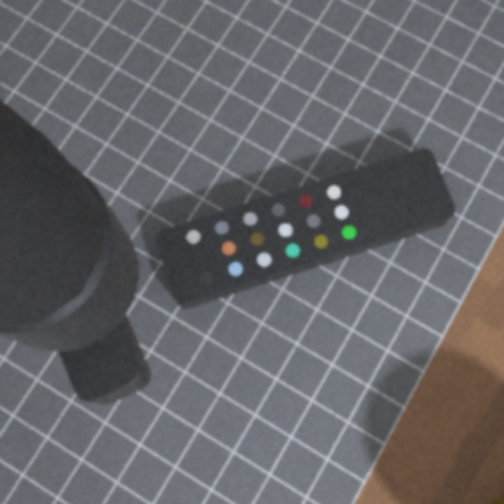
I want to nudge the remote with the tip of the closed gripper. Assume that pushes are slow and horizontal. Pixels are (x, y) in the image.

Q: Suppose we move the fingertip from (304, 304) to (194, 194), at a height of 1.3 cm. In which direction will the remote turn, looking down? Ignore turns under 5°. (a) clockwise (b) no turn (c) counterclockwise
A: a
